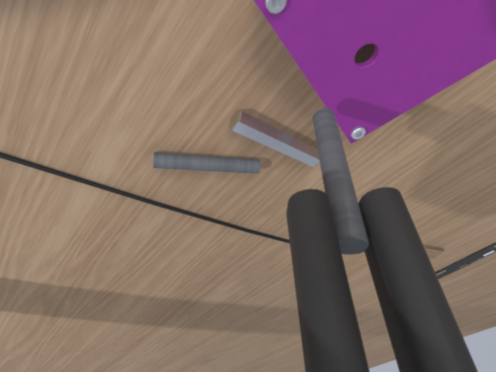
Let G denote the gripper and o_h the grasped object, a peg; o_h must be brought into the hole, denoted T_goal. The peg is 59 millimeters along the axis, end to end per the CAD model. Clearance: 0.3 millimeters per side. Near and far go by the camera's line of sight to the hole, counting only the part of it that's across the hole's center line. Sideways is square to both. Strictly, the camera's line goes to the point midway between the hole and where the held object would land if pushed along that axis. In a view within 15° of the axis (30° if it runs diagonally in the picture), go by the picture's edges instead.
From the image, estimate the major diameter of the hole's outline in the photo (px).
27 px
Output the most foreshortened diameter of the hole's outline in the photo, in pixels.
19 px
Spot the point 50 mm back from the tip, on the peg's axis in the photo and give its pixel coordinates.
[345, 218]
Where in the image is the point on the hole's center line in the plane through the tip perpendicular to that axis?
[383, 75]
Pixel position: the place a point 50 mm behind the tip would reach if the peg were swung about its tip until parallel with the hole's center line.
[376, 221]
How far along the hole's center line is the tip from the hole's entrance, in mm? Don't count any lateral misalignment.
15.0 mm
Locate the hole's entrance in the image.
[366, 56]
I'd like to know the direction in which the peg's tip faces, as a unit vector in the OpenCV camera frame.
[0.05, -0.72, 0.70]
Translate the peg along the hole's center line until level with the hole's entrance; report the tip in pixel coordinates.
[312, 96]
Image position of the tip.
[323, 117]
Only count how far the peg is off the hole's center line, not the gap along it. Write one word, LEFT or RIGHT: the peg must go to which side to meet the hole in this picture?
RIGHT
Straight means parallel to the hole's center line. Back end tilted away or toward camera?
toward
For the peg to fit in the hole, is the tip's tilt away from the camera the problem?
Yes
